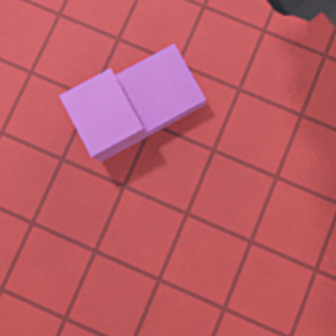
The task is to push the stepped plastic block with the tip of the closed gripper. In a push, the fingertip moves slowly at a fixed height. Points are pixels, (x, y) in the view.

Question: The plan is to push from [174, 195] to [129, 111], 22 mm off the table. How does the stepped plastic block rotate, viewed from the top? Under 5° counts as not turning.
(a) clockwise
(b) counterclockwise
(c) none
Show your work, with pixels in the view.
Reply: In the view, it goes mostly up.
The center of mass is at [127, 106].
The push's line passes through the center of mass.
Pushing up, through the center of mass, slides it with almost no turn.
Answer: c
